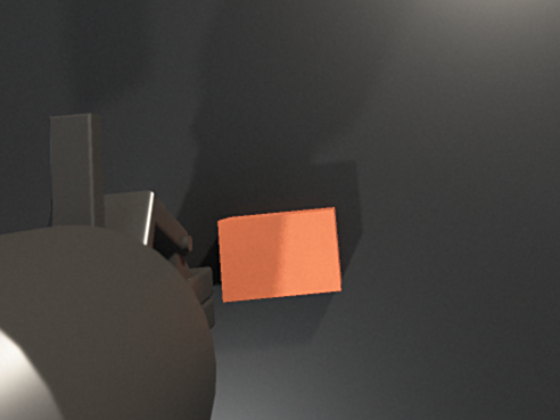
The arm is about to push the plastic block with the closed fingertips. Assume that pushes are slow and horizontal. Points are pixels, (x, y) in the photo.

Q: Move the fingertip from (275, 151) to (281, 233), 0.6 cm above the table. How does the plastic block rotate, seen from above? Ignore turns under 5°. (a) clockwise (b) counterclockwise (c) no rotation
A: c
